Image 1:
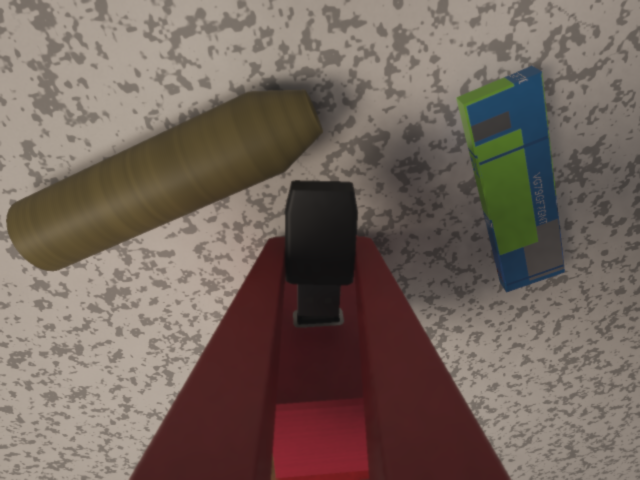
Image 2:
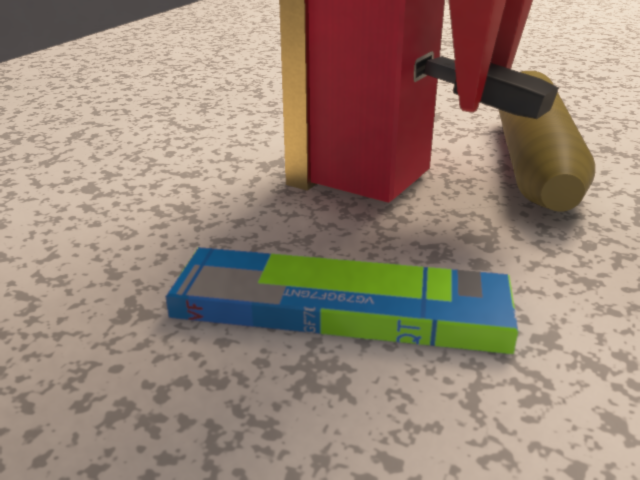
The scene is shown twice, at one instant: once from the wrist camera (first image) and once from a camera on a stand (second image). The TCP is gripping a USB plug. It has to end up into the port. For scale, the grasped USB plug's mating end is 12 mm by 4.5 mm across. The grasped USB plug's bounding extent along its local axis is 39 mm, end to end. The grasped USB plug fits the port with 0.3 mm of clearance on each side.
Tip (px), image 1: (318, 312)
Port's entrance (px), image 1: (318, 317)
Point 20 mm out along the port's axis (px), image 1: (317, 264)
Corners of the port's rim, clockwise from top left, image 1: (296, 312), (338, 309), (340, 322), (297, 325)
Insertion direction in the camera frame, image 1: [0.00, 0.81, 0.58]
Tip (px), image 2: (432, 64)
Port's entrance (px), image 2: (423, 66)
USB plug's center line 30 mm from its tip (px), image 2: (519, 93)
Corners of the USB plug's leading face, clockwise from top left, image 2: (426, 60), (442, 55), (438, 69), (423, 74)
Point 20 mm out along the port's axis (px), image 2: (482, 75)
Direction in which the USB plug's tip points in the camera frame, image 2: [-0.81, -0.41, 0.41]
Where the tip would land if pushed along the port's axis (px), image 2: (424, 63)
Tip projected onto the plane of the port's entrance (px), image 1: (318, 319)

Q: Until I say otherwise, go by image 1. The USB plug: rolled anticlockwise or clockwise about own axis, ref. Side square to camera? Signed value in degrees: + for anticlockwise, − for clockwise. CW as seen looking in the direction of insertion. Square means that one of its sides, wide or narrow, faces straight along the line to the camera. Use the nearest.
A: 0.9

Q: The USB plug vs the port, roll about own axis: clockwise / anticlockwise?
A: Clockwise

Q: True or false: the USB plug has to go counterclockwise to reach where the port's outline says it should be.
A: True.

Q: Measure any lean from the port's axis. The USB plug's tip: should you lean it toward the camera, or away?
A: away

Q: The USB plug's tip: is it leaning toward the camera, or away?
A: toward

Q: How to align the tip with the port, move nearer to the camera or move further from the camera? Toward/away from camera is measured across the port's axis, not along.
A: Further

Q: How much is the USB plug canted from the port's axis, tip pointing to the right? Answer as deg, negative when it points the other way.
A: -1.8

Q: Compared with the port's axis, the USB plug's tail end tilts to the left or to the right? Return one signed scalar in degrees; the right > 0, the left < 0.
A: 1.8
